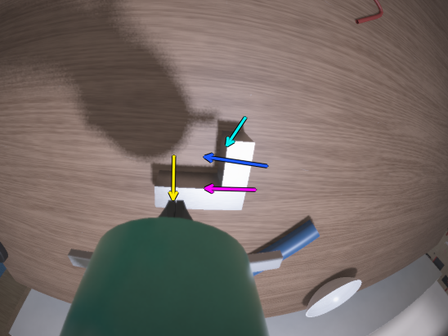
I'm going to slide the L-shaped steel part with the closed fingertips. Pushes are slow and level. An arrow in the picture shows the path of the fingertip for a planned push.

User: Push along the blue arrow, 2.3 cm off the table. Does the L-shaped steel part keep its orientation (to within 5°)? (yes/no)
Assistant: no
